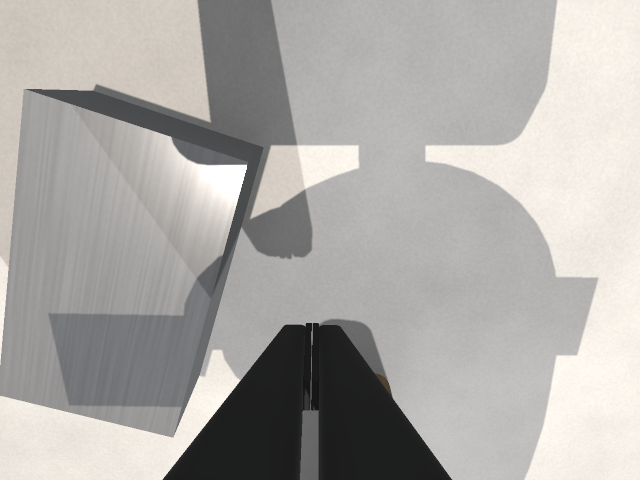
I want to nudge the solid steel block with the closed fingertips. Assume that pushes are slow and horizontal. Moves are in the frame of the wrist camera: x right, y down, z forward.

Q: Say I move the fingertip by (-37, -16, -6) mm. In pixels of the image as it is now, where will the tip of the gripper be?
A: (160, 278)

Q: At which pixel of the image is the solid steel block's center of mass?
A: (134, 268)

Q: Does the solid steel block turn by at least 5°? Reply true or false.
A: false
